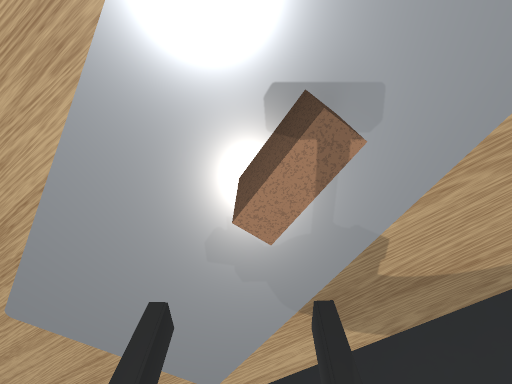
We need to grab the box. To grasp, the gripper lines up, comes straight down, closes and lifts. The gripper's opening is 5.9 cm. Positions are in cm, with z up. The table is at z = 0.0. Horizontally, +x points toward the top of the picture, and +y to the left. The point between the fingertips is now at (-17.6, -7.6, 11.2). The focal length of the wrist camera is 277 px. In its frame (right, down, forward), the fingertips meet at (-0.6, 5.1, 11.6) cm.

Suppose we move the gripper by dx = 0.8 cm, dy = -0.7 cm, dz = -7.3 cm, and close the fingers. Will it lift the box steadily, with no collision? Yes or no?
Yes

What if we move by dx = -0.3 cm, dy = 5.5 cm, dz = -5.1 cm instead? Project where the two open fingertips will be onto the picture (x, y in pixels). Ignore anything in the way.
(103, 243) and (202, 241)

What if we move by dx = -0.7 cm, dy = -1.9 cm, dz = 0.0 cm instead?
(218, 327) and (356, 326)

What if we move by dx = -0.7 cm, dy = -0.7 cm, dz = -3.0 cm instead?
(202, 275) and (314, 274)

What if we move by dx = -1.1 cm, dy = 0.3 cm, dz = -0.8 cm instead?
(174, 315) and (301, 314)

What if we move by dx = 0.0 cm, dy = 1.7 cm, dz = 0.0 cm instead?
(131, 314) and (271, 313)

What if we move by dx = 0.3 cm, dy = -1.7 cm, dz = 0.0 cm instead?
(210, 311) and (353, 309)

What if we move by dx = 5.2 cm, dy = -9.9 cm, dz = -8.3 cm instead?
(364, 136) and (465, 134)

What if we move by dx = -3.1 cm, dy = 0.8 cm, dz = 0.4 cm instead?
(162, 366) and (290, 366)
